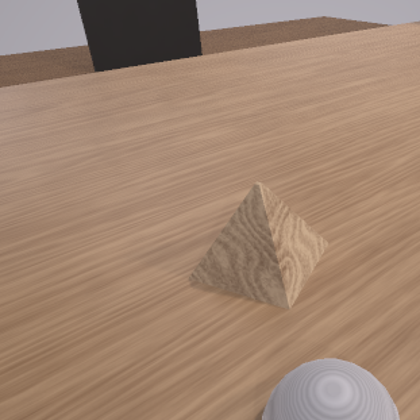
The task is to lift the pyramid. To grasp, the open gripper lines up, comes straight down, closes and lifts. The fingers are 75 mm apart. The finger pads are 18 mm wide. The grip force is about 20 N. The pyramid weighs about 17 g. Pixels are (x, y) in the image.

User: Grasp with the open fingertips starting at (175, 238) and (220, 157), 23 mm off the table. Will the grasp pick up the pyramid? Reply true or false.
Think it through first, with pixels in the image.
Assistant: Way in: clear.
Between the pads: nothing. They close 9 mm to the side of it.
Answer: false
